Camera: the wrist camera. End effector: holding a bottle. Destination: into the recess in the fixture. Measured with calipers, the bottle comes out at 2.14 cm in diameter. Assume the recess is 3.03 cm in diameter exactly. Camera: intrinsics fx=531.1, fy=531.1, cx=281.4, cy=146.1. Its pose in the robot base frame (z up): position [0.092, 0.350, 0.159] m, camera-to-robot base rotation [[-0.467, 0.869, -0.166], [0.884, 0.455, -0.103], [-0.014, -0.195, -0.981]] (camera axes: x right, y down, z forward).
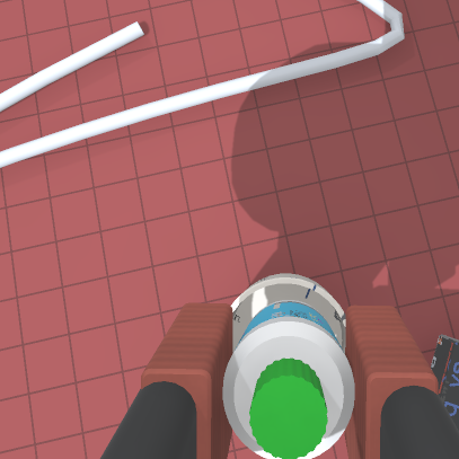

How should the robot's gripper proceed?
It's lined up and straight, so guide it straight in.
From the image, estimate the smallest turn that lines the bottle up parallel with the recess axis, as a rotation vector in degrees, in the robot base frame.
[0, 0, 0]
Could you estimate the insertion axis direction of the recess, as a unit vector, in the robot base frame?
[0.00, 0.00, -1.00]
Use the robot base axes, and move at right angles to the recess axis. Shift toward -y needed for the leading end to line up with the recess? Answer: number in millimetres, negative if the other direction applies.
0.3
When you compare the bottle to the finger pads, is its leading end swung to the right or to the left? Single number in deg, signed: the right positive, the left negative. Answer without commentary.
0.0
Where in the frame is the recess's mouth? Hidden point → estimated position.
(285,348)
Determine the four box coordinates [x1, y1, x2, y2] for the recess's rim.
[222, 283, 348, 416]
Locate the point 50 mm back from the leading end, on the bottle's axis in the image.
(288,406)
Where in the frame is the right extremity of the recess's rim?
(348,348)
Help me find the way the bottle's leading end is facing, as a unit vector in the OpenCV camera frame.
[0.01, 0.19, 0.98]
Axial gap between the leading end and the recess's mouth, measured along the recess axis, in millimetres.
Hard to tell from nearly end-on: probably 0 to 9 mm. A side view would settle it.
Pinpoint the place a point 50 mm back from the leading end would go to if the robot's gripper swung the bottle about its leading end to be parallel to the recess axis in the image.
(288,405)
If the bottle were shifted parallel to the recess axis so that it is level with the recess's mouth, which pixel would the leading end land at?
(288,344)
